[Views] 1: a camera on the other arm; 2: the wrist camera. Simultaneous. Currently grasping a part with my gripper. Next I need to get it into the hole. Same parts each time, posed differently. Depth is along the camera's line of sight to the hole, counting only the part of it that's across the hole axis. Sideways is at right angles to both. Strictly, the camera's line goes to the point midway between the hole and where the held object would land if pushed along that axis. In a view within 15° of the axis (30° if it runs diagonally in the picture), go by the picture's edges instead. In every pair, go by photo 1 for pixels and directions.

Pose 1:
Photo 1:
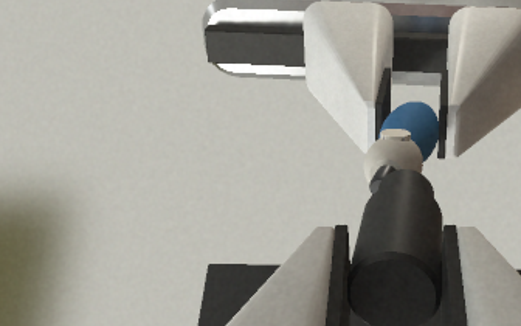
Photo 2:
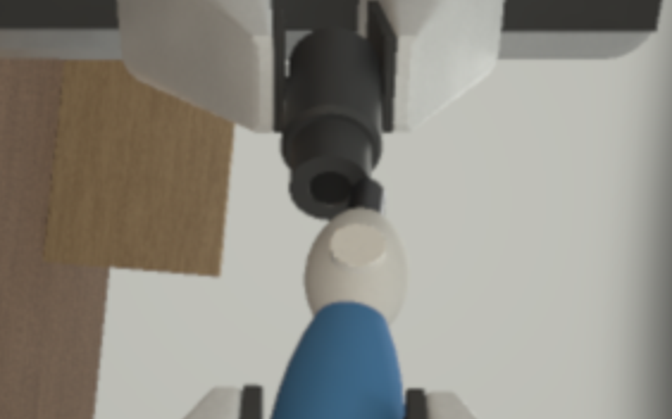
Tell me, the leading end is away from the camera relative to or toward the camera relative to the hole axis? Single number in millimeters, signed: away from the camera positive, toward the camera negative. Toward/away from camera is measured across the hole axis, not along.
0.0
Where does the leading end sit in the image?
(380, 189)
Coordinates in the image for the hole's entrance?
(405, 194)

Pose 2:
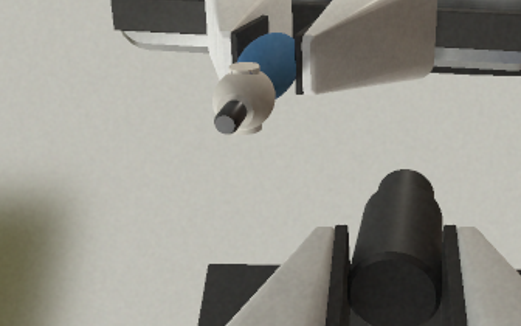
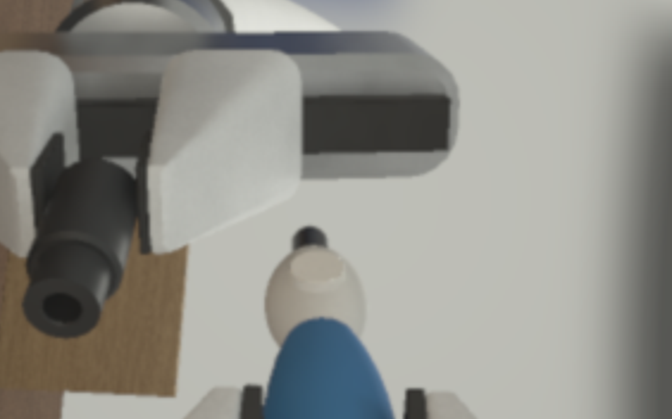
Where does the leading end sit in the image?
(224, 124)
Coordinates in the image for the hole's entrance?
(405, 194)

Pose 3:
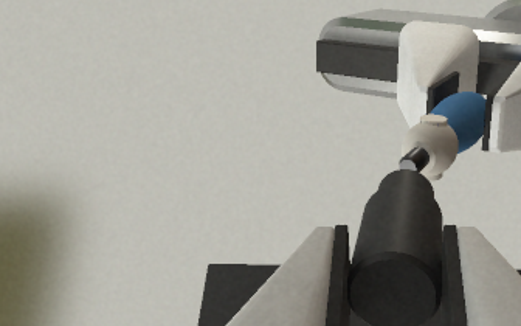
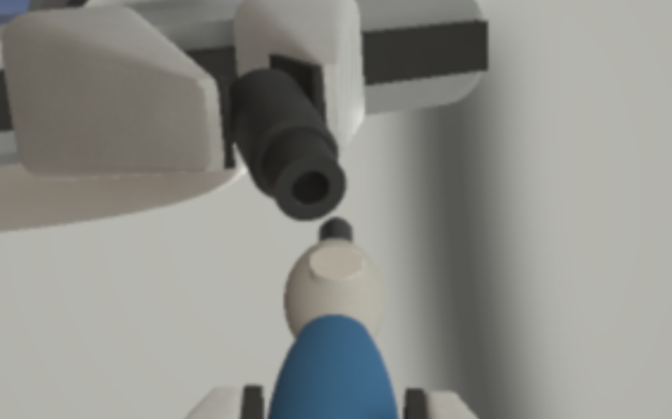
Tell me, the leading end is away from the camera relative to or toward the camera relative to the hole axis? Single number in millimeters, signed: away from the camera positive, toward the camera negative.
0.0
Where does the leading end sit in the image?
(407, 168)
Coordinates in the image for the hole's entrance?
(405, 194)
